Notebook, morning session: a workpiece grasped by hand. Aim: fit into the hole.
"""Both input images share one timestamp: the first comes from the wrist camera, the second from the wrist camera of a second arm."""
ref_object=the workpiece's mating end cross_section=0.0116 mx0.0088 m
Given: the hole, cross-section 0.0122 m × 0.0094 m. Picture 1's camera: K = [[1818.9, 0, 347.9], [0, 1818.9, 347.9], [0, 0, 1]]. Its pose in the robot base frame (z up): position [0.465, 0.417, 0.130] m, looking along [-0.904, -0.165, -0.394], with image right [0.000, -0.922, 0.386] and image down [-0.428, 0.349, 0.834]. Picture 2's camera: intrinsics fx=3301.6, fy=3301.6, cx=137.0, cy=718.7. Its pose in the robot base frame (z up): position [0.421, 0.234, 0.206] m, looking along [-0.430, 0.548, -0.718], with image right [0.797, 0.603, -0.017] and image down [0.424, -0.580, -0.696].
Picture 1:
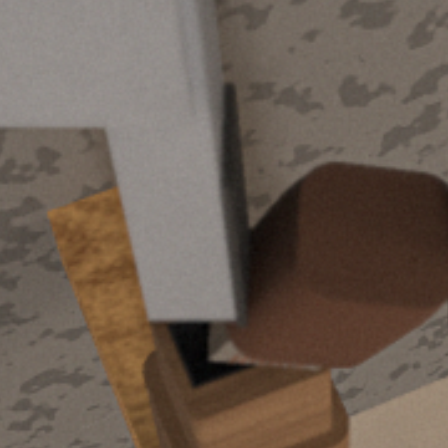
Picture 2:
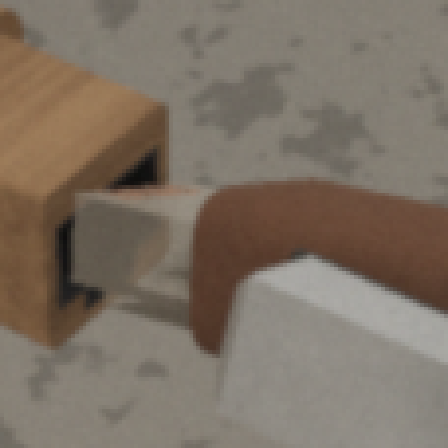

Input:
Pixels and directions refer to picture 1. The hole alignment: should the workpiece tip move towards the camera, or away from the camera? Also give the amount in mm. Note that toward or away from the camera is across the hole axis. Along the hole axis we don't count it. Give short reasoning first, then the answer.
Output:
Picture 1: tip at (264, 333), hole at (237, 335)
Picture 2: tip at (130, 231), hole at (108, 227)
Let g be the gap along the axis, d the offset away from picture 1's camera, and s the offset to the right in picture 1
s ≈ 2.8 mm
In picture 1 it looks -0.2 mm out along the axis: 0.44 g + 0.9 d - 0.02 s = -0.2
In picture 2 it looks 1.6 mm out along the axis: 0.87 g + 0.24 d - 0.43 s = 1.6
Solving: g = 3.8 mm, d = -2.0 mm
Answer: 2.0 mm away

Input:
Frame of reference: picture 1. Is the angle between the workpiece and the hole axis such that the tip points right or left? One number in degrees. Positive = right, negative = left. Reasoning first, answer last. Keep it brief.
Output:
Tip at (264, 333)
30 mm back along its center line: (345, 264)
If it were straight, that would be at (250, 185)
The difference has a component of 85.0 px right
At about 11.39 px/mm, that's 85.0 / 11.39 = 7.5 mm
Its rear end leans asin(7.5 / 30) = 14° that way, so its tip points left
Answer: -14

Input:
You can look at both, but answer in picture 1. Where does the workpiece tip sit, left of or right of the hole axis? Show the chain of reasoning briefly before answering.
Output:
Tip at (264, 333), hole at (237, 335)
Gap along the axis ≈ 3.8 mm
Pushed straight in, it lands at (266, 349)
Its miss has a component of 26.8 px right
Scale that way ≈ 9.53 px/mm
Offset = 26.8 / 9.53 = 2.8 mm
Answer: right

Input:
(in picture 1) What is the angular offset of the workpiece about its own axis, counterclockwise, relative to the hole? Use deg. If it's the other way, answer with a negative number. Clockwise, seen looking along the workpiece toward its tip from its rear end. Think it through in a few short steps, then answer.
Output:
Across its tip, its midline runs from (262, 375) to (266, 292)
Matched to the hole, that would run from (279, 373) to (250, 294)
So it's rolled about 23° clockwise
Answer: -23

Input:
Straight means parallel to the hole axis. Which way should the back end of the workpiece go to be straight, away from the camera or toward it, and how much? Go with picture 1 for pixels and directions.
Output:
Away from the camera, 16 degrees.

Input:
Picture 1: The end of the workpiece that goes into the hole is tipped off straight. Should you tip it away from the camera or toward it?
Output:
toward
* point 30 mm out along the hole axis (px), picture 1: (219, 191)
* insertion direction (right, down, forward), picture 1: [0.00, 0.43, 0.90]
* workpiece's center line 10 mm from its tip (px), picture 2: (216, 253)
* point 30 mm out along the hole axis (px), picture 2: (431, 374)
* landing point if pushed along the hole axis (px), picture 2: (90, 212)

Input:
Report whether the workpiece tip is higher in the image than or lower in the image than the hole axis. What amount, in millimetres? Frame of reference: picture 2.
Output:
0.5 mm higher

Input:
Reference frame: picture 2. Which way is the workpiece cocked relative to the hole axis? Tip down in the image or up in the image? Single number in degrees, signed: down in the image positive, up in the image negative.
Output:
6

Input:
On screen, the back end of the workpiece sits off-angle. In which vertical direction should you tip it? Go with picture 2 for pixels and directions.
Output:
Down
